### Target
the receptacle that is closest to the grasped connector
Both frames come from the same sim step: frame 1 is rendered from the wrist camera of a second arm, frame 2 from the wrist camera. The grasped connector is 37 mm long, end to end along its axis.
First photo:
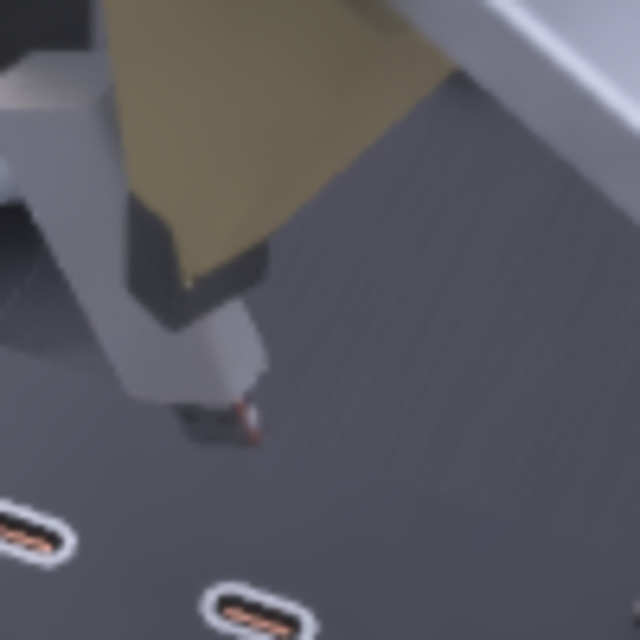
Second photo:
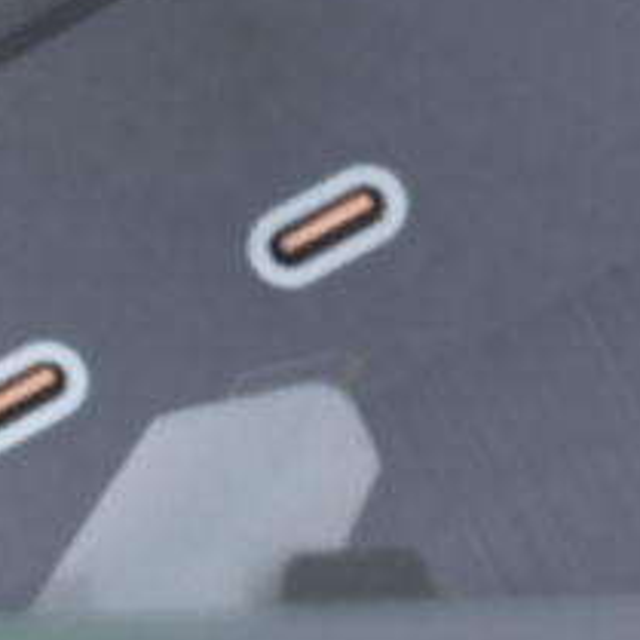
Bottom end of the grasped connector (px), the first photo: (228, 437)
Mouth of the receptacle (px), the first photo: (258, 617)
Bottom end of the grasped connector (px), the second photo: (302, 376)
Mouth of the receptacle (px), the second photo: (327, 226)
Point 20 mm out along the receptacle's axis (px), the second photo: (363, 321)
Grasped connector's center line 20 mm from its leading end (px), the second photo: (180, 595)
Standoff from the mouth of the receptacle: 23.9 mm
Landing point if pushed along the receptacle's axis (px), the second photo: (269, 253)
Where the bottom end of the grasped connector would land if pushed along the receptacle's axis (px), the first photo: (217, 599)
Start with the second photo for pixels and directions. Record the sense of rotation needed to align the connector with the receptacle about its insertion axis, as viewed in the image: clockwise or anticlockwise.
anticlockwise
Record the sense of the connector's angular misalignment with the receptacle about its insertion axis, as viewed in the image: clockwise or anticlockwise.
clockwise
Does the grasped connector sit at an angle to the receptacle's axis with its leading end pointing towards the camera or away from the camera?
Towards
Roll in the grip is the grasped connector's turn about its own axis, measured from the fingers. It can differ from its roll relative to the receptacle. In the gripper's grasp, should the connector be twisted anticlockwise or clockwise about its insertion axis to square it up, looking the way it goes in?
Clockwise
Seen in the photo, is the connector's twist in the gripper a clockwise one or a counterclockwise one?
It's a counterclockwise twist.
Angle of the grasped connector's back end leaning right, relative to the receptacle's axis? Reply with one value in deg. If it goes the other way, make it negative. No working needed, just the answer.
-25
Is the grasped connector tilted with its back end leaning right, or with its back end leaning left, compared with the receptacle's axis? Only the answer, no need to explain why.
Left
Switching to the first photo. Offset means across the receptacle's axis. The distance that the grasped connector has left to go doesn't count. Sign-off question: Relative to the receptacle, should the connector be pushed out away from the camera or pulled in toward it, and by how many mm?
In toward the camera, 1.7 mm
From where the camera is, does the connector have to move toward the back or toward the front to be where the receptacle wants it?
front
